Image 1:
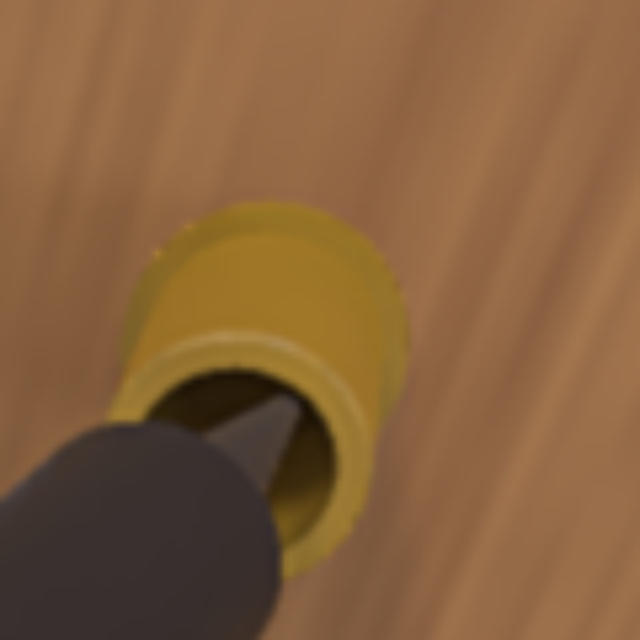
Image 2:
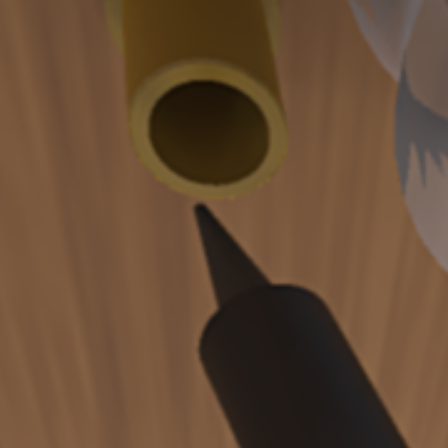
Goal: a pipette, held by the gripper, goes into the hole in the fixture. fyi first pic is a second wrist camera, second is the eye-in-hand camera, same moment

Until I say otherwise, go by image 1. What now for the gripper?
Swing the pipette's rear end 13° to the right and 2° nearer to the camera, pivoting on its tip. Shift the pipette 3 mm to the left and 7 mm further from the camera. Then guide it straight in.

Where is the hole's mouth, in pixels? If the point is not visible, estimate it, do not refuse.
(232, 467)

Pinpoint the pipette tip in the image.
(285, 409)

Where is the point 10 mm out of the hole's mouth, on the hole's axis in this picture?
(218, 522)

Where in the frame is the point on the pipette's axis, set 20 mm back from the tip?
(182, 519)

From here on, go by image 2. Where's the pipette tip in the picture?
(200, 208)

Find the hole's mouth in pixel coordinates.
(210, 135)

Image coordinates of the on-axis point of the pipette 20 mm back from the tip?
(251, 308)

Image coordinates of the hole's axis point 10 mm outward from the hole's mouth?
(217, 186)

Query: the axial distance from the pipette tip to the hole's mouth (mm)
5

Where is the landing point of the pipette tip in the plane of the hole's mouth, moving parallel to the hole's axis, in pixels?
(197, 183)

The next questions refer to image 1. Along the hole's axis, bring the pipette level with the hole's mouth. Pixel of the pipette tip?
(290, 384)
